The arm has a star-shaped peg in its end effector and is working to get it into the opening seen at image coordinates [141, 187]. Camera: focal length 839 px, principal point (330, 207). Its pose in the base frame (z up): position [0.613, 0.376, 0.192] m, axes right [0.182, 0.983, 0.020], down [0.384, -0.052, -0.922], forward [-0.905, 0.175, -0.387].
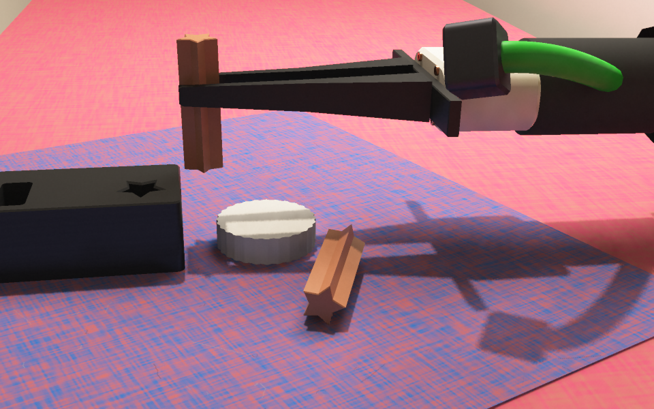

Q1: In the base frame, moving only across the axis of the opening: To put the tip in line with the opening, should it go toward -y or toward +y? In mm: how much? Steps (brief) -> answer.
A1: Move to the right ≈ -32.0 mm, along [-0.01, 1.00, 0.00]
Move further from the camera ≈ -20.3 mm, along [-1.00, -0.01, 0.00]
y: -32.0 × 1.0 + -20.3 × -0.01 = -31.8 mm
Final answer: -y, 31.8 mm
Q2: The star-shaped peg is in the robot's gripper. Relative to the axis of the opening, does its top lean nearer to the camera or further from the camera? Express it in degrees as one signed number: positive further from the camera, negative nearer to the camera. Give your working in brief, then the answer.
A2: If it were straight, the star-shaped peg would be seen about 70° from end-on
It's seen about 69° from end-on
Its top leans 70 - 69 = 1° nearer to the camera, so its tip points further from the camera
Final answer: -1
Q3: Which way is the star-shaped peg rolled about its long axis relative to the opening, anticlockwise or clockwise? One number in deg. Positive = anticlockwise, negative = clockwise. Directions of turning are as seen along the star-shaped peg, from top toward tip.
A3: -2
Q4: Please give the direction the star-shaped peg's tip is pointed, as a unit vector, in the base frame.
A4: [-0.02, 0.01, -1.00]
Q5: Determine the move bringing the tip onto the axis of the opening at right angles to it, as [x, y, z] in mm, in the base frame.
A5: [20.6, -31.9, 0.0]
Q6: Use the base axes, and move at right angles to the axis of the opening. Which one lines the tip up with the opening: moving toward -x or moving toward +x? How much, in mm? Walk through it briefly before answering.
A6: Move to the right ≈ -32.0 mm, along [-0.01, 1.00, 0.00]
Move further from the camera ≈ -20.3 mm, along [-1.00, -0.01, 0.00]
x: -32.0 × -0.01 + -20.3 × -1.0 = 20.6 mm
Final answer: +x, 20.6 mm
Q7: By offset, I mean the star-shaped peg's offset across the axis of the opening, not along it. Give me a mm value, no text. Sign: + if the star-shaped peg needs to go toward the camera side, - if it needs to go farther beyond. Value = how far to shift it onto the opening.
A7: 20.3
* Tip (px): (203, 166)
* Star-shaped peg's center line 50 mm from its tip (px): (198, 73)
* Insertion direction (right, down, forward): [-0.02, 0.92, 0.39]
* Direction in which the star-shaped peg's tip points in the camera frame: [-0.01, 0.91, 0.41]
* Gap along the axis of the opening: 2.3 mm
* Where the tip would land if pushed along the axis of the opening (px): (204, 170)
